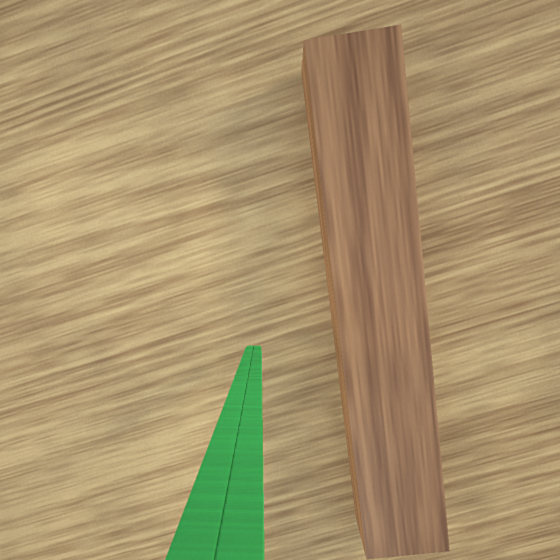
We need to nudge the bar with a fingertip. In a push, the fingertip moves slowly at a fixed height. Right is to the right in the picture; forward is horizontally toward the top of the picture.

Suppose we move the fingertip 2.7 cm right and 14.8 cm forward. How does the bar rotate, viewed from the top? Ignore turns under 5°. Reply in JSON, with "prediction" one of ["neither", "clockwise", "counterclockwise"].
{"prediction": "neither"}

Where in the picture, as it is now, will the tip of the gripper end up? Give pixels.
(315, 3)
